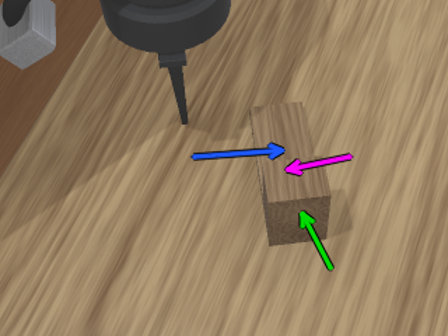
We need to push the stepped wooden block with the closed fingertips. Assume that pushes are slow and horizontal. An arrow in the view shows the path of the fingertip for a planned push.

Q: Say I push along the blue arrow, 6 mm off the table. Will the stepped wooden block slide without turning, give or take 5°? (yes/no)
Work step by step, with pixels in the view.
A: The push goes from (194, 156) to (282, 150).
In the view, it goes mostly right.
The center of mass is at (291, 185). Projected to the push's height, it's at (290, 197).
The push's line passes above the center of mass.
Pushing right, above the center of mass, turns it clockwise.
Answer: no
